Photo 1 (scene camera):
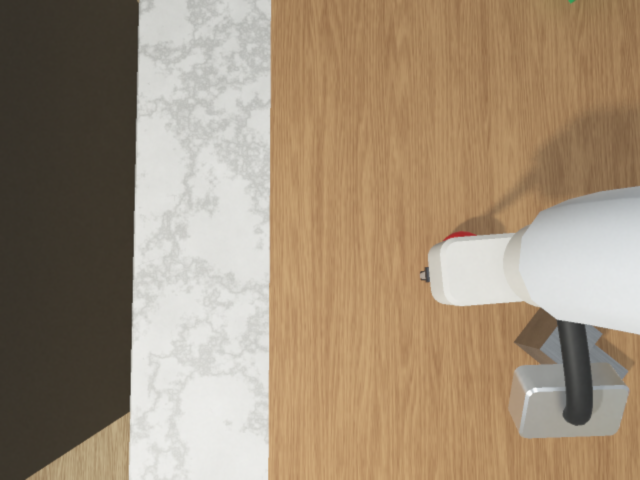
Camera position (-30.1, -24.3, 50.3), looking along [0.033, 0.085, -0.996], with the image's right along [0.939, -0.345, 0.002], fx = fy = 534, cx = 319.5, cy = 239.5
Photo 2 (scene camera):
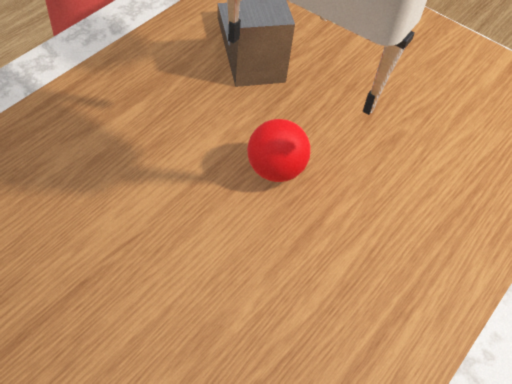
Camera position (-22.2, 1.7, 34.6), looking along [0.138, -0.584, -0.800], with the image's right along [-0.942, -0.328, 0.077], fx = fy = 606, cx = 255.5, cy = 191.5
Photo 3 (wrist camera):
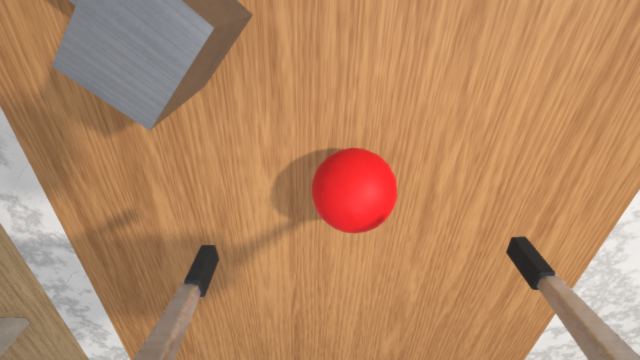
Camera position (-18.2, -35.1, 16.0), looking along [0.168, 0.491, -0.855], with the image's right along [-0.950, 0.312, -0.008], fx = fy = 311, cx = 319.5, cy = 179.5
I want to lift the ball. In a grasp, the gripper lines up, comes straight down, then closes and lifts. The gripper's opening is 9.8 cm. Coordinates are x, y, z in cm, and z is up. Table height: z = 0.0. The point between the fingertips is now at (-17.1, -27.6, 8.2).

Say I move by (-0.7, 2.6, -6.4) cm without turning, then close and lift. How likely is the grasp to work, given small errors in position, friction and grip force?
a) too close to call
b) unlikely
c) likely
c

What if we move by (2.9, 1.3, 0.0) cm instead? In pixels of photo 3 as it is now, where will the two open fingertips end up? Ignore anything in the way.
(164, 292) and (424, 287)

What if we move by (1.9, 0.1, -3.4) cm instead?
(202, 209) and (423, 202)
